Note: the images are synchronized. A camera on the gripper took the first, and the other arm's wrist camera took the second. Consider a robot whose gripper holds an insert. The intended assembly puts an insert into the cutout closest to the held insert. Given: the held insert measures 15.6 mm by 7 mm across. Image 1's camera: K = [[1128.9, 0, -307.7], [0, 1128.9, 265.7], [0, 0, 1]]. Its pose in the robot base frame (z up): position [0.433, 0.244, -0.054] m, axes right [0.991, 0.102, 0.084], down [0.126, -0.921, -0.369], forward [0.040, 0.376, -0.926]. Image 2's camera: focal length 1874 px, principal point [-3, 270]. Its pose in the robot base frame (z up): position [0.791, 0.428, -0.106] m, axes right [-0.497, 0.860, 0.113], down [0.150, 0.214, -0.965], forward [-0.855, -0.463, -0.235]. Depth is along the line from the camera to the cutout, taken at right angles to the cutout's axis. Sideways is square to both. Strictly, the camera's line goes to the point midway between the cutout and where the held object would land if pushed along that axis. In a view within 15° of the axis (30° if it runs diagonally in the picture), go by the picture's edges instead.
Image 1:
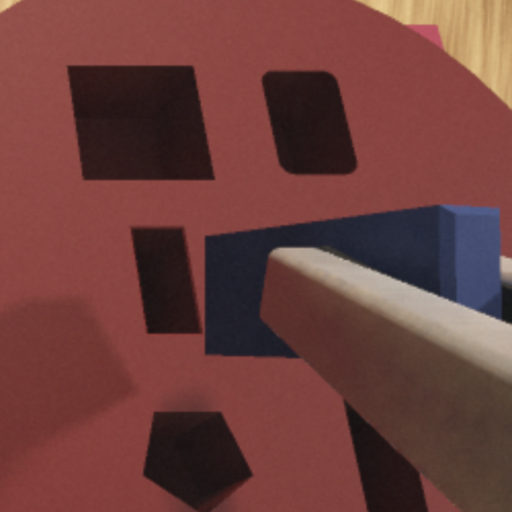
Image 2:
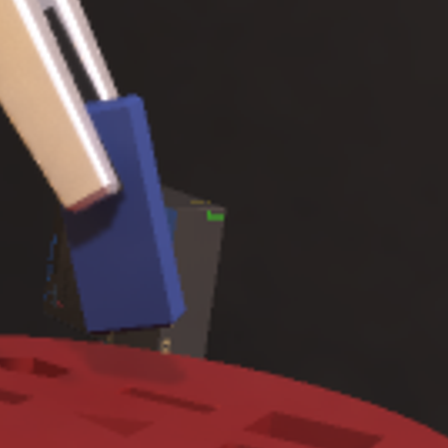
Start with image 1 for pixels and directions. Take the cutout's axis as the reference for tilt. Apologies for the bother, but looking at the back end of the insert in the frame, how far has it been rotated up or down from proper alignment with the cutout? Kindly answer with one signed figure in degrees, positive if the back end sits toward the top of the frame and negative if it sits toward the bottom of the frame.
-21°

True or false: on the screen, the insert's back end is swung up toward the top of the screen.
False

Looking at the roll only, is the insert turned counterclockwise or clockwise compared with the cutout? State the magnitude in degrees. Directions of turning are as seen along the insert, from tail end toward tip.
0°

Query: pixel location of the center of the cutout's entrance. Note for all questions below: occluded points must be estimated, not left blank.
[165, 279]

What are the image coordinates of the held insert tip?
[224, 296]

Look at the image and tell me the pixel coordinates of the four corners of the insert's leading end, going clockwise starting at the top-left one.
[207, 244], [241, 245], [242, 349], [207, 348]

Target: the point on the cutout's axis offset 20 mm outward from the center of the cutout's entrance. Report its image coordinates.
[227, 223]

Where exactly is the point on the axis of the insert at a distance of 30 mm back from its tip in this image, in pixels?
[406, 287]

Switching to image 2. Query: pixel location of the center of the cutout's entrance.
[168, 399]

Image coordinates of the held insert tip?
[137, 326]

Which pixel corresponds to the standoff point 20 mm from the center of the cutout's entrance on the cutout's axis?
[187, 285]

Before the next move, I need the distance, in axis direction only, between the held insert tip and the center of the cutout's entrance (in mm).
11.5 mm

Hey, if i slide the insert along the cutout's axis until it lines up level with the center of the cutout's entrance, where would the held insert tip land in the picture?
[126, 392]

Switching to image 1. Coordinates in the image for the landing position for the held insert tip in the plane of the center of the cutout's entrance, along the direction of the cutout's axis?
[188, 324]

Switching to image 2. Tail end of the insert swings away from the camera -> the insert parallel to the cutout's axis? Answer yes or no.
yes

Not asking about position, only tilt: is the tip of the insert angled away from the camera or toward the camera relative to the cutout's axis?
away
